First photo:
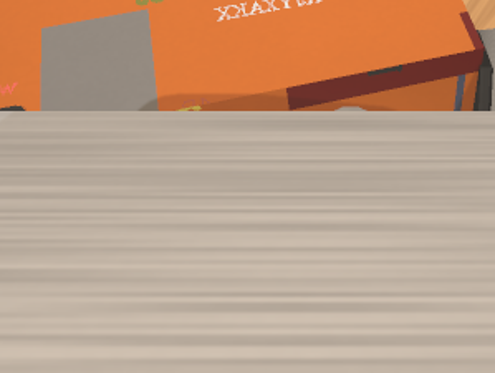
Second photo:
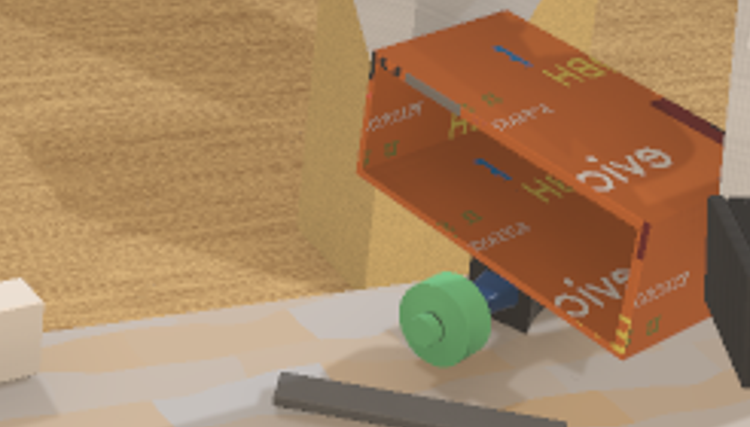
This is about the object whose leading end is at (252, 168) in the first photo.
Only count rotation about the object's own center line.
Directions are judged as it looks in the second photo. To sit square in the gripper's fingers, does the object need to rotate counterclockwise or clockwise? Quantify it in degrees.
Counterclockwise, 15 degrees
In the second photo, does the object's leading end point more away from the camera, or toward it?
Toward
